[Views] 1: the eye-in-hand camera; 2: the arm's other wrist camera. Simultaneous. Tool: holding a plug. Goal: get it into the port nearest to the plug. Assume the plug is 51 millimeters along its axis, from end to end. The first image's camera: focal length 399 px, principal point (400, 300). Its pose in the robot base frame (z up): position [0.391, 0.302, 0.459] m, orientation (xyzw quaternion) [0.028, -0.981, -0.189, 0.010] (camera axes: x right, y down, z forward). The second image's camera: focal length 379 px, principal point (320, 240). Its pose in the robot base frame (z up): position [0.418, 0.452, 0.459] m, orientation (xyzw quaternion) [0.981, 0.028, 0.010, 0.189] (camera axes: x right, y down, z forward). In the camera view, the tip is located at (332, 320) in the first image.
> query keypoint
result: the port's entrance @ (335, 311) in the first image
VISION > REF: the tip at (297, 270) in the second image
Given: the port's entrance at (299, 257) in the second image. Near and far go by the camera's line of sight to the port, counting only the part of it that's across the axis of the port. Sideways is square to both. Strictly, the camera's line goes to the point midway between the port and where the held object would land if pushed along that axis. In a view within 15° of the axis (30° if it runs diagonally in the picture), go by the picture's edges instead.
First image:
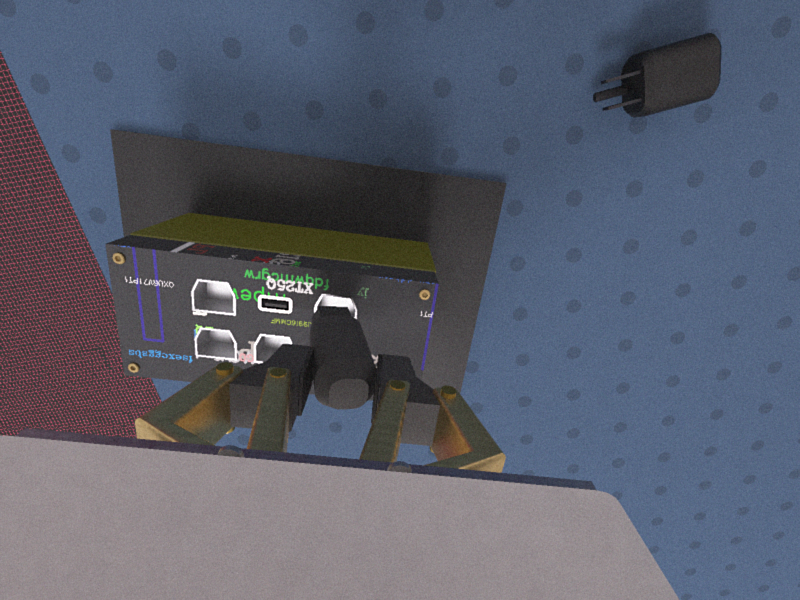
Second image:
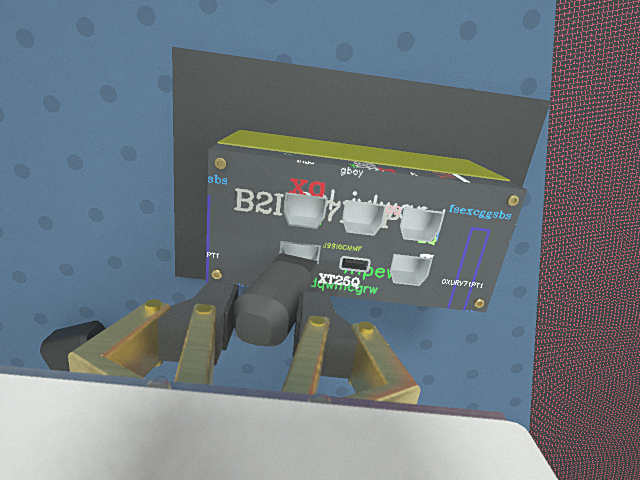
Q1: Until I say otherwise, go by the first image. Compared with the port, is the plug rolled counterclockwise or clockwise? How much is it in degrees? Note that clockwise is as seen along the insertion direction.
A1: 0°
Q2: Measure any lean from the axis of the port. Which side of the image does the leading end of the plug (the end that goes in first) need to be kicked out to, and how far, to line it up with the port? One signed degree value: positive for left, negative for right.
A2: -14°
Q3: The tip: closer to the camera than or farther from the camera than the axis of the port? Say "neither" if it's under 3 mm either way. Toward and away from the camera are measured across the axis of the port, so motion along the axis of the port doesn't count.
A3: neither
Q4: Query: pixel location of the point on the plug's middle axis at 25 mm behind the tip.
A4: (339, 351)
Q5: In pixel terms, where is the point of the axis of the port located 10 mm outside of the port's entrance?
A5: (332, 320)
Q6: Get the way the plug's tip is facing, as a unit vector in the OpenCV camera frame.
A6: [-0.25, -0.41, 0.88]
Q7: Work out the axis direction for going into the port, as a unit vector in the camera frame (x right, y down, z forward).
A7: [-0.01, -0.37, 0.93]
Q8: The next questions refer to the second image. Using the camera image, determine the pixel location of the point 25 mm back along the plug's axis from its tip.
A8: (279, 294)
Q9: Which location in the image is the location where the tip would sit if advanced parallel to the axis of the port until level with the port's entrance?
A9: (298, 259)
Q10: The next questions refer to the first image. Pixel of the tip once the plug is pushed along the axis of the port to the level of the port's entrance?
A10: (336, 309)
